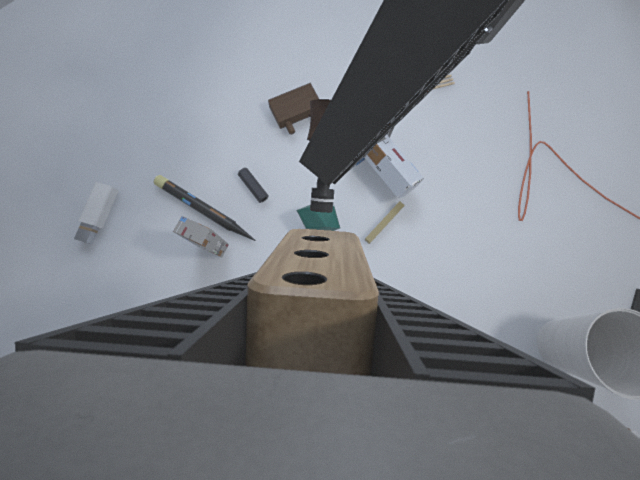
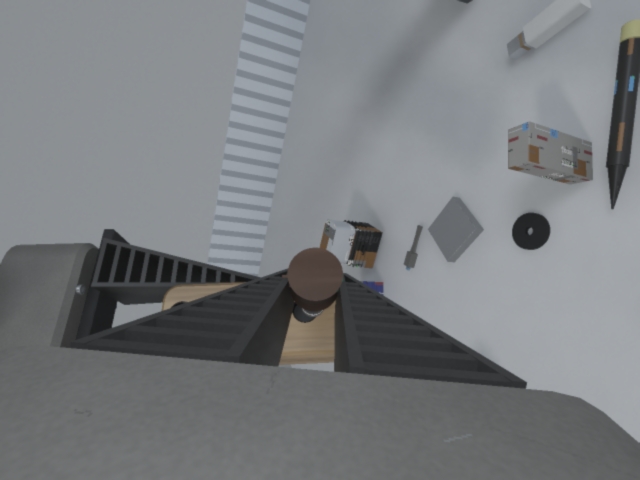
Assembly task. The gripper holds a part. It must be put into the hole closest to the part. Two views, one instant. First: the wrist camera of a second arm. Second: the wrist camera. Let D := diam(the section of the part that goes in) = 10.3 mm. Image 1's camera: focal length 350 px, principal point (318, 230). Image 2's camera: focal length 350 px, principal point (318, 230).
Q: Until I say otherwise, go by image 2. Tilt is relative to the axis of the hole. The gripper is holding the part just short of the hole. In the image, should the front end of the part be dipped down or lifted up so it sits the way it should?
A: down

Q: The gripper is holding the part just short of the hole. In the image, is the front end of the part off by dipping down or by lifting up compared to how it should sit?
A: up

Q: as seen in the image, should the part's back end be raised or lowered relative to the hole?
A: it should be raised.

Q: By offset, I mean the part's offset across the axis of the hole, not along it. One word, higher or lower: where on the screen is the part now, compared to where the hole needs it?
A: lower

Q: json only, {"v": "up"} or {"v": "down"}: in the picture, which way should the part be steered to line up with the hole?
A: {"v": "up"}

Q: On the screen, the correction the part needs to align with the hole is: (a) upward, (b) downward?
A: (a) upward

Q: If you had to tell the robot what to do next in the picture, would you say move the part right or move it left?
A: I'd say move it left.
